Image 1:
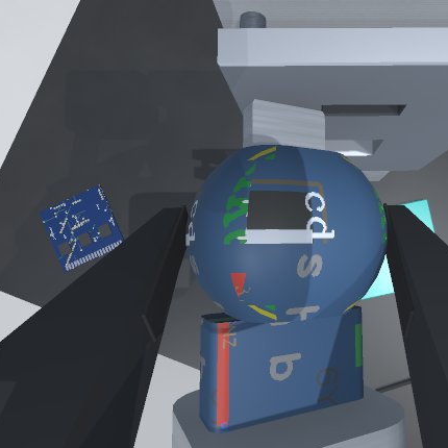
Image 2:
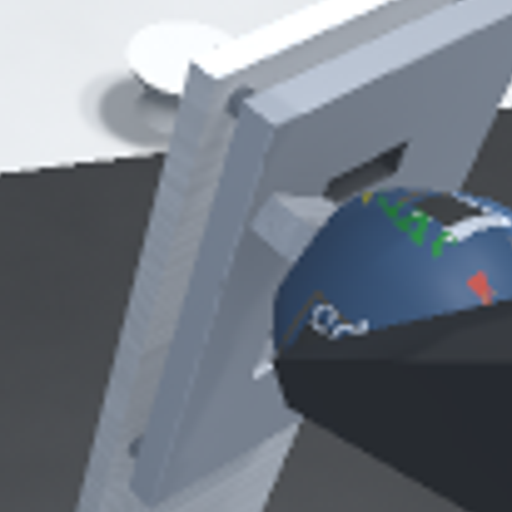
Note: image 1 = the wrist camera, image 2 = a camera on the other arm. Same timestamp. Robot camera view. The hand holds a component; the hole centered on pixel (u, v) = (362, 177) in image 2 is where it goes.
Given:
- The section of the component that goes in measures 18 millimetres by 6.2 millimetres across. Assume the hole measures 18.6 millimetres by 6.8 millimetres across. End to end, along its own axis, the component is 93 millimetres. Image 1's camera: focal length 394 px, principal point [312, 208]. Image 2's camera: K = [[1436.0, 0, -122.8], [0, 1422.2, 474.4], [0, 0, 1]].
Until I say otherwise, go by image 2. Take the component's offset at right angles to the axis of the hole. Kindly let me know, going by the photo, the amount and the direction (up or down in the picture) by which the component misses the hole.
Down, 11.6 mm
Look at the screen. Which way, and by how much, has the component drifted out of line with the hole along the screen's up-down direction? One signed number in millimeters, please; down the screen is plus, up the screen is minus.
+11.6 mm
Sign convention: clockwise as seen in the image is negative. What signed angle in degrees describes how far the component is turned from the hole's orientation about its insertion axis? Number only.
-28
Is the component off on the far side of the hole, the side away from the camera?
No
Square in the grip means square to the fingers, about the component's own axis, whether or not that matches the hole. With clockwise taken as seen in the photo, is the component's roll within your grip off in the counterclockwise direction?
No
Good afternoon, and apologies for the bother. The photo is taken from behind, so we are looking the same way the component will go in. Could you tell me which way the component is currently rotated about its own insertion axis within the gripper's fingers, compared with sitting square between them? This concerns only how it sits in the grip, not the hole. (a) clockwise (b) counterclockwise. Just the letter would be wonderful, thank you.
a
